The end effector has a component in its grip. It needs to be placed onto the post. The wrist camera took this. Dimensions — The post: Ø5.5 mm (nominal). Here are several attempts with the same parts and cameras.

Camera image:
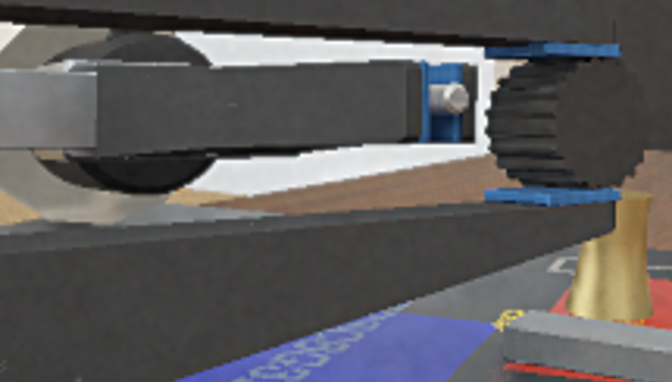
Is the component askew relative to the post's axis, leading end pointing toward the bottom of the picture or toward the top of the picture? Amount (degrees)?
0°
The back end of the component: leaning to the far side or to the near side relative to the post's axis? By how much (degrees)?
0°

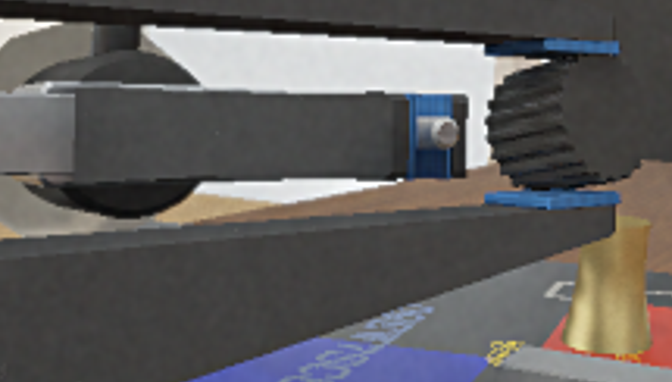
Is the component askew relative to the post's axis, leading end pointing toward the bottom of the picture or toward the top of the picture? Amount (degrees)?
9° down
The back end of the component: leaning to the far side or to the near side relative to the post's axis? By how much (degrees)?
5° to the far side
